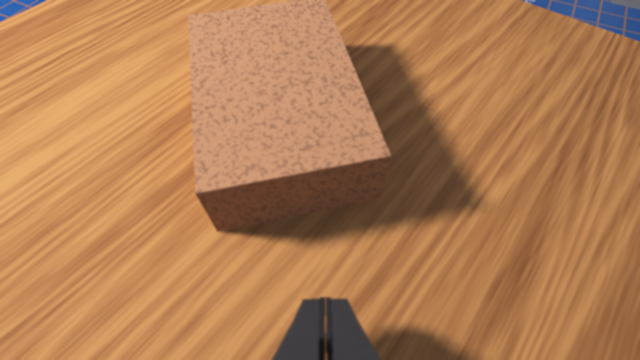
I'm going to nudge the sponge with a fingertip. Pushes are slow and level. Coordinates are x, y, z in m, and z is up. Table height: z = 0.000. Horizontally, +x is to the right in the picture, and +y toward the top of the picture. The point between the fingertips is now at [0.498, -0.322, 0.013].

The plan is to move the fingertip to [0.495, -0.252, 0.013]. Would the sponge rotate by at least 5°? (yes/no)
yes

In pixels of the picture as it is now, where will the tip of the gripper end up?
[316, 128]

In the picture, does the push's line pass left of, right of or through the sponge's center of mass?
Right of it
